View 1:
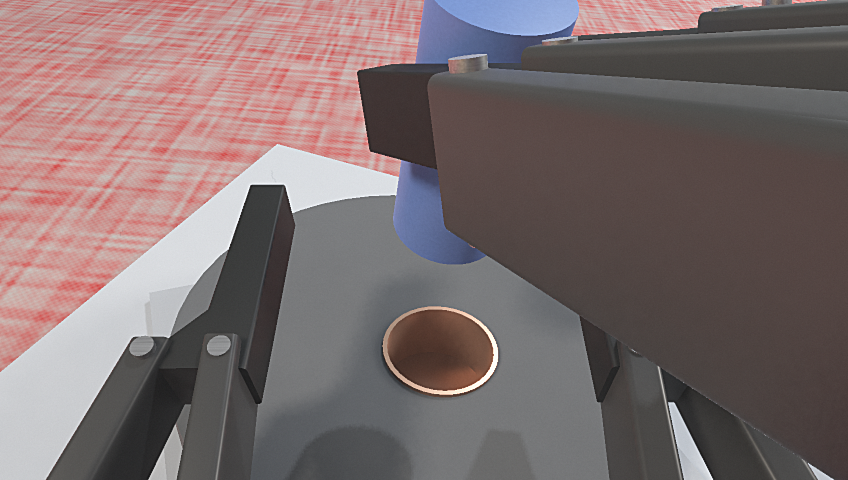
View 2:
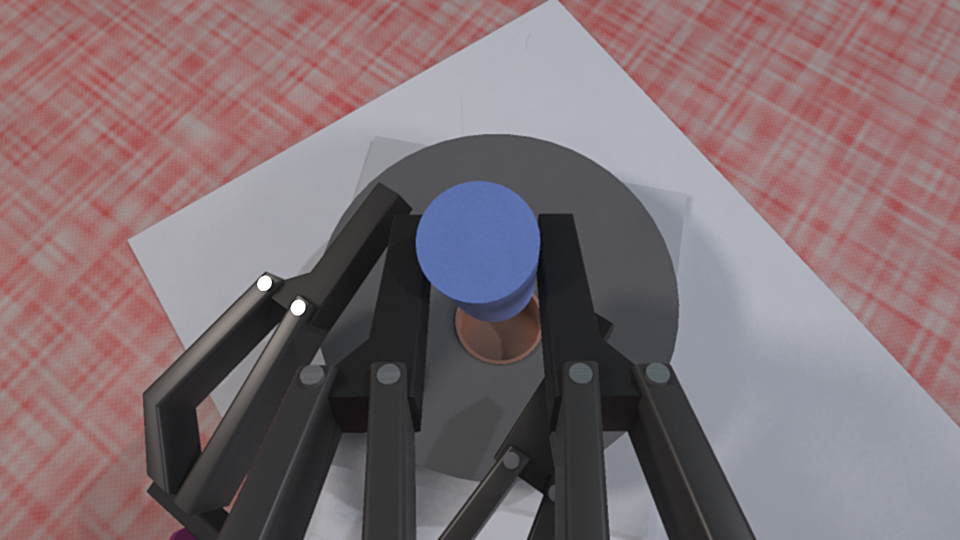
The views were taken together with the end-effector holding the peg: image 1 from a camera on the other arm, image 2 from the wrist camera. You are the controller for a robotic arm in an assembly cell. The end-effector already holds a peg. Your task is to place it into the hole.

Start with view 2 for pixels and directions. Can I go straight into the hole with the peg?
Not yet. Tilt the peg's back end 3° to the right and 11° further from the camera, pivoting on its tip. Move the peg 3.6 mm to the right. Then slide it straight in.
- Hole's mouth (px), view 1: (440, 347)
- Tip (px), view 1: (447, 222)
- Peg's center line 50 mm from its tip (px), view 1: (490, 44)
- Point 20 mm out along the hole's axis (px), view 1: (447, 299)
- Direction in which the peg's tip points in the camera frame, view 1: [-0.14, 0.65, 0.75]
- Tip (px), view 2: (492, 279)
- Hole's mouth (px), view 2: (499, 319)
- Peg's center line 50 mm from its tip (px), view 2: (480, 249)
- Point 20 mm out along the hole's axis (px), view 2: (501, 305)
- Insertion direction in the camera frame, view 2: [0.01, 0.34, 0.94]
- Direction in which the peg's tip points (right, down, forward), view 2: [0.07, 0.15, 0.99]
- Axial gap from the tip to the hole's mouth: 48.0 mm
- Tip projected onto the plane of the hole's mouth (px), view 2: (490, 318)
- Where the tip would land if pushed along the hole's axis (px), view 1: (430, 350)
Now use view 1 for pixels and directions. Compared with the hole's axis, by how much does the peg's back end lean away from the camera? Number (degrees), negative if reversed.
-11
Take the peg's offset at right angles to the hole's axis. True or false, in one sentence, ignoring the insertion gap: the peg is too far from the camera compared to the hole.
False, it is not too far from the camera.
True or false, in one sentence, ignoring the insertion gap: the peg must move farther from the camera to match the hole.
True, it must move farther from the camera.
